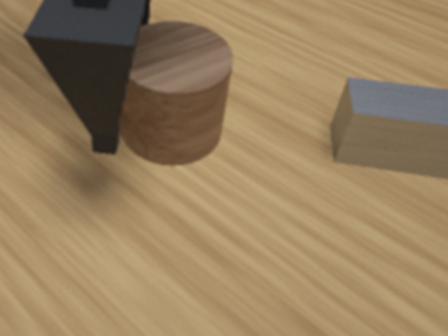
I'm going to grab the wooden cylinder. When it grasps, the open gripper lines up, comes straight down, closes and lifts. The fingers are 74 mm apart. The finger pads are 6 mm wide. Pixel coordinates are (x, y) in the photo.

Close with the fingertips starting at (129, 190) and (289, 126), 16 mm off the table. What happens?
The fingers miss it, and close on air.
